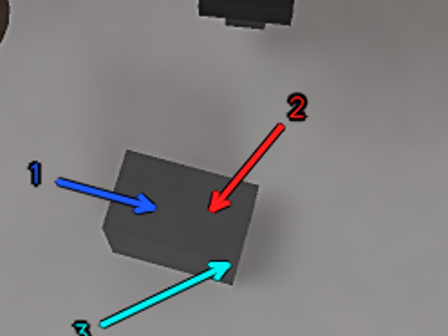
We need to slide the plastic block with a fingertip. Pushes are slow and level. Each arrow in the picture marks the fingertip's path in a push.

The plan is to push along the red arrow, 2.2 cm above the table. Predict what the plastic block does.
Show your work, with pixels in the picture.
The push goes from (281, 126) to (212, 209).
In the picture, it goes mostly down.
The center of mass is at (182, 220). Projected to the push's height, it's at (181, 215).
The push's line passes right of the center of mass.
Pushing down, right of the center of mass, turns it clockwise.
Answer: It slides, and turns clockwise by about 40° (seen from above).
